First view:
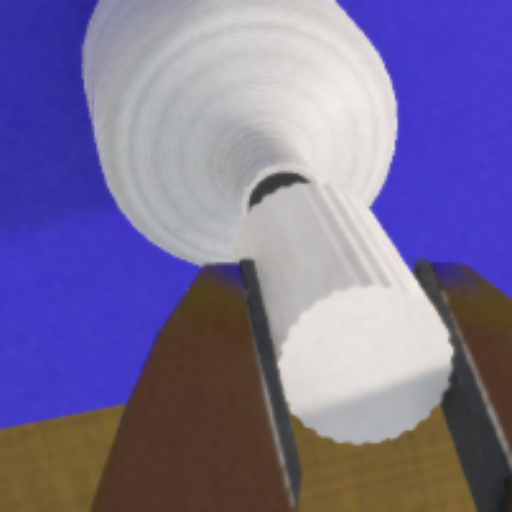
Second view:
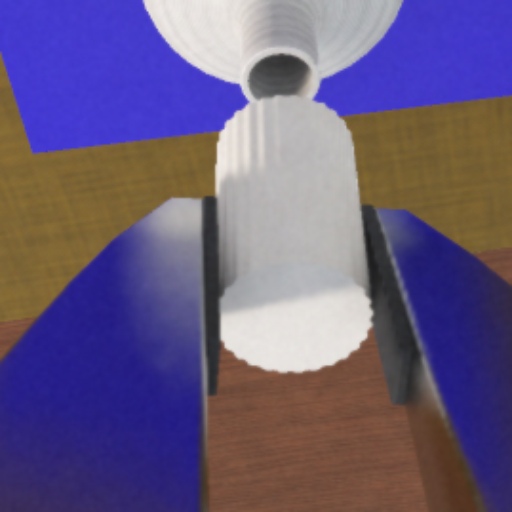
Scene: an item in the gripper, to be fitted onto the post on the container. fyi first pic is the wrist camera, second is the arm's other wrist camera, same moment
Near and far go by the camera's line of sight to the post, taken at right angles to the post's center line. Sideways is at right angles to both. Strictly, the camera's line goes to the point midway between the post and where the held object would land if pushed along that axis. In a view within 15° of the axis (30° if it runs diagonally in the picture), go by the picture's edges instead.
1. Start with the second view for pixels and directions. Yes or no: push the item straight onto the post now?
Yes. It's lined up and straight, so guide it straight on.
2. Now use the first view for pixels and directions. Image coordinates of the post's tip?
(283, 205)
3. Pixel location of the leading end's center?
(307, 252)
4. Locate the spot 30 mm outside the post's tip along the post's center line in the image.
(332, 303)
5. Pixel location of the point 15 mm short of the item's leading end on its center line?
(334, 304)
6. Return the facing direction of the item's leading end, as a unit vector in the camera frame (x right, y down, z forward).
[-0.01, -0.29, 0.96]
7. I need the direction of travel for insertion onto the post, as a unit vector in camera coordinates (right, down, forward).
[0.00, -0.29, 0.96]
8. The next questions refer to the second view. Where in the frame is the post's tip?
(280, 81)
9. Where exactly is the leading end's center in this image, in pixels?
(284, 150)
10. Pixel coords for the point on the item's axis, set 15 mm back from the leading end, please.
(288, 228)
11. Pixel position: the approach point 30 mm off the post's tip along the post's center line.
(289, 226)
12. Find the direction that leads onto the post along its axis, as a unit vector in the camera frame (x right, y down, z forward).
[0.02, -0.65, 0.76]
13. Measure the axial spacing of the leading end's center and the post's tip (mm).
15.4
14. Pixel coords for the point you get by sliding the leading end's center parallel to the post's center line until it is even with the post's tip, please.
(280, 81)
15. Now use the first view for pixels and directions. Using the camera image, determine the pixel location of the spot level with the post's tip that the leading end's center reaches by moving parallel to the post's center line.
(283, 205)
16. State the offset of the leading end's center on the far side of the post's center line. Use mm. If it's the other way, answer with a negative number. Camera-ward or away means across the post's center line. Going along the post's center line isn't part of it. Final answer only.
0.0
